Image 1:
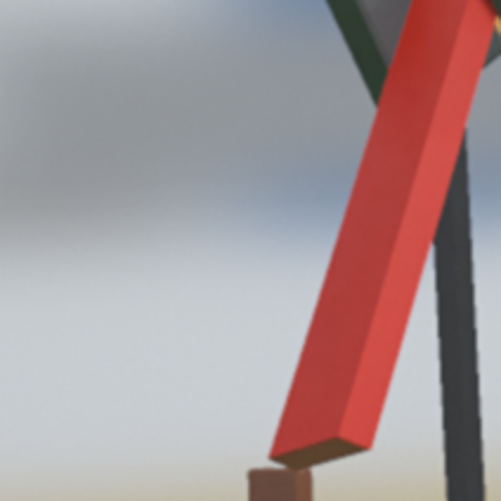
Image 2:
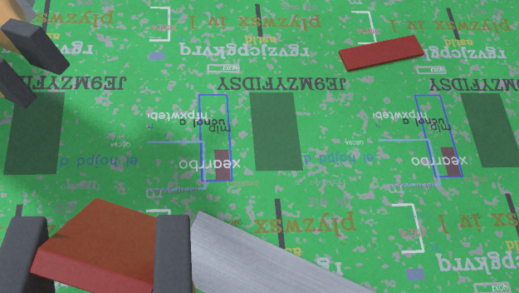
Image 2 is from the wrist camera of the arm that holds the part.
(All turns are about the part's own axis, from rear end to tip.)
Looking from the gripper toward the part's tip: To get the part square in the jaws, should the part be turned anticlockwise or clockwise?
anticlockwise
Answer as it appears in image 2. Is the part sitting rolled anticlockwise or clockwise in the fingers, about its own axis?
clockwise
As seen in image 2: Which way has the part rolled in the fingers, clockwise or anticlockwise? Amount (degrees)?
19° clockwise
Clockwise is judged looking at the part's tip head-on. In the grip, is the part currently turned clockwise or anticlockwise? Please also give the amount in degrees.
19° anticlockwise
